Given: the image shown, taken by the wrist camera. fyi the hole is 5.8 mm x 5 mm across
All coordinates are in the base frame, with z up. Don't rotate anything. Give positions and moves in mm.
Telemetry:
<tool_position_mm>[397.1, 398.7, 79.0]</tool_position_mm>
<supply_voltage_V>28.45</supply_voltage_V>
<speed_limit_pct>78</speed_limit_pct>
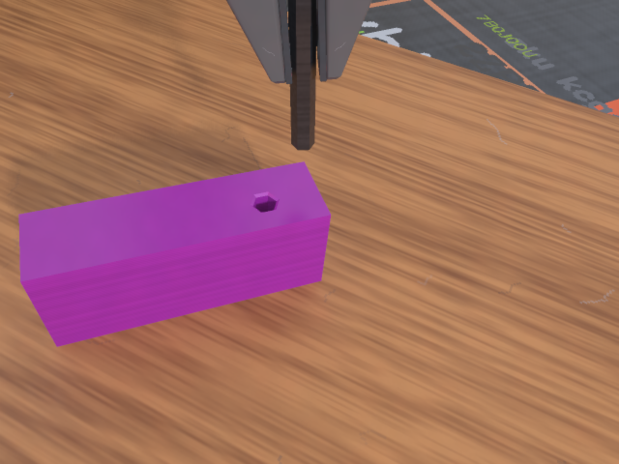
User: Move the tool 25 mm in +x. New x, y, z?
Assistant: [422.1, 398.7, 79.0]
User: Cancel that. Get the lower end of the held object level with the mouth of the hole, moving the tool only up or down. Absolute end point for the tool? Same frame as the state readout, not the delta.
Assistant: [397.1, 398.7, 66.2]
